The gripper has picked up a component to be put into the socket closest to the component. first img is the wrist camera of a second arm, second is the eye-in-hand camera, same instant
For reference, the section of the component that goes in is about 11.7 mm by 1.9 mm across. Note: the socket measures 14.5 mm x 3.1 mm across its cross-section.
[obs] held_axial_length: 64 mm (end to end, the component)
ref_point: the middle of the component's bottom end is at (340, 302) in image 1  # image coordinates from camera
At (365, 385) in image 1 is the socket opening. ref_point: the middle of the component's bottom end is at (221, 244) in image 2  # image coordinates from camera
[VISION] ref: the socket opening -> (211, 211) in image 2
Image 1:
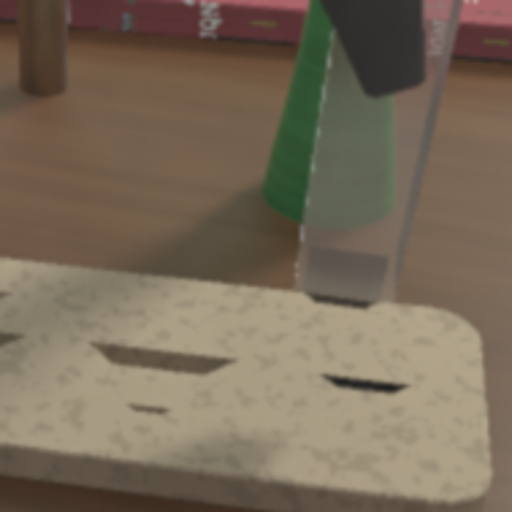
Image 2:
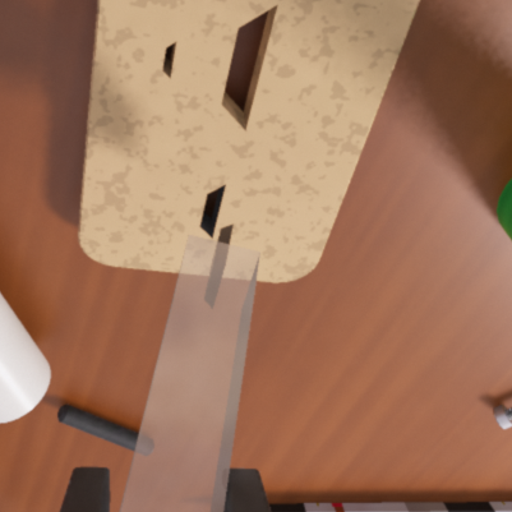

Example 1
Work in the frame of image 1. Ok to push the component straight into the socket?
Not yet. Swing the component's back end 2.2 degrees left and 10.4 degrees to the far side, pivoting on its leading end. Shift the component 5.6 mm right. Then push it straight in.
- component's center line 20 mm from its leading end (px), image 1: (359, 201)
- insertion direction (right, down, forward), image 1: [-0.03, 0.83, 0.56]
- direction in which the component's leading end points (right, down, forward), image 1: [-0.02, 0.71, 0.70]
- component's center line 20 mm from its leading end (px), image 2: (203, 335)
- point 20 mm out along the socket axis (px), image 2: (215, 289)
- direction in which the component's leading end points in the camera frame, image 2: [0.18, -0.64, 0.75]
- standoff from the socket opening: 14.5 mm
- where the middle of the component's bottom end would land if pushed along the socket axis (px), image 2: (218, 190)
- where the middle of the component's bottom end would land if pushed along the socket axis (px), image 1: (329, 379)

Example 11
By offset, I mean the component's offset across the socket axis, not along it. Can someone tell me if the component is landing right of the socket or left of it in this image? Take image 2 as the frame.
It's landing right of it.

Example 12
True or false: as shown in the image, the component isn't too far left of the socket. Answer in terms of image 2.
True
